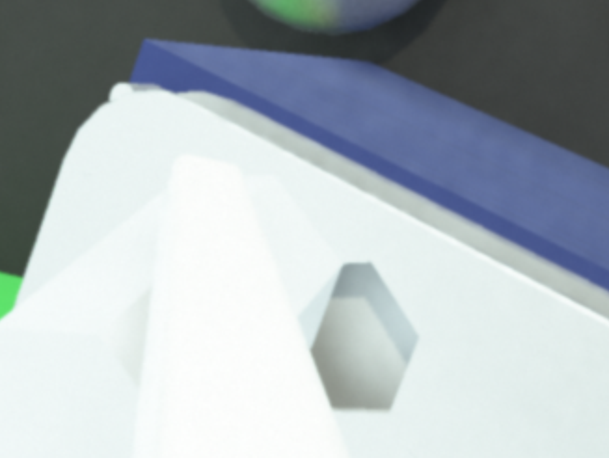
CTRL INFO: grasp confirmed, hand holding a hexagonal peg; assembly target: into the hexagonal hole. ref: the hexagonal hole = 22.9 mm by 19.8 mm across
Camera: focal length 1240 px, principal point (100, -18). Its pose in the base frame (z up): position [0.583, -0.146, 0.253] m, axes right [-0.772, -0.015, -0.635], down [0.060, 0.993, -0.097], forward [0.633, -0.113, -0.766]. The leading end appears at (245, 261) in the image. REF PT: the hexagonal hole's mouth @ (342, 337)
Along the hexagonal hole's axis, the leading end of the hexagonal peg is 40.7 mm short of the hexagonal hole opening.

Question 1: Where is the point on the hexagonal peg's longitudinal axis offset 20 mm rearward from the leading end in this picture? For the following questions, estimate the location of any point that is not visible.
(154, 351)
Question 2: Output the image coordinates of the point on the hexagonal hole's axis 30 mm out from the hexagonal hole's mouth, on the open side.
(220, 367)
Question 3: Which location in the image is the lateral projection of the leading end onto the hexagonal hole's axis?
(167, 381)
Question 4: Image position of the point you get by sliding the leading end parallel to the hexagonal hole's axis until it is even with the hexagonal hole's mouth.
(411, 238)
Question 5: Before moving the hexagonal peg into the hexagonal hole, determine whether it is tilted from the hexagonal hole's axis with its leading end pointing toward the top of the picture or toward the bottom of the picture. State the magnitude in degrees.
21° up
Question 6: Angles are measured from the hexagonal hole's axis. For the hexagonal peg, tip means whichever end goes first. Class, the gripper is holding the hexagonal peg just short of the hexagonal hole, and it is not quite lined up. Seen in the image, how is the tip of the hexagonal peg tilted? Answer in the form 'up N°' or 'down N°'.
up 21°
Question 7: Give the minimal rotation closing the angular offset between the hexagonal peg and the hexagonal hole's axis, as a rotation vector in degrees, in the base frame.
[20, 5, 0]
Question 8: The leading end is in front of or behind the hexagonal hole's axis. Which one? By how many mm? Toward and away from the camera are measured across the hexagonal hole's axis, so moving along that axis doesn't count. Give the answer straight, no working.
13.7 mm in front
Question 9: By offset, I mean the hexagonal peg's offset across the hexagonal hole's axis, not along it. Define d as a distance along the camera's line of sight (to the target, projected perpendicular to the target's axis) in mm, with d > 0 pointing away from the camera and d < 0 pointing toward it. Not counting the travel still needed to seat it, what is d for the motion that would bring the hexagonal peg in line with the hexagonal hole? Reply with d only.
13.7
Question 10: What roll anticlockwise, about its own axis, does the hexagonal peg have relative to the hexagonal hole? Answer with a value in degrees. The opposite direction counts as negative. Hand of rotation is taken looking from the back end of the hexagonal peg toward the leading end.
-5
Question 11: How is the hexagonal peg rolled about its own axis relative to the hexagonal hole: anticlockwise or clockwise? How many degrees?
5° clockwise
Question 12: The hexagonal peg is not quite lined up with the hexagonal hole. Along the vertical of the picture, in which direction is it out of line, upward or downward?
Upward
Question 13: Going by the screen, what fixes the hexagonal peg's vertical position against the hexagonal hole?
Bring it lower
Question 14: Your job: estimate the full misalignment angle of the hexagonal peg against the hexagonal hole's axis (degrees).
21
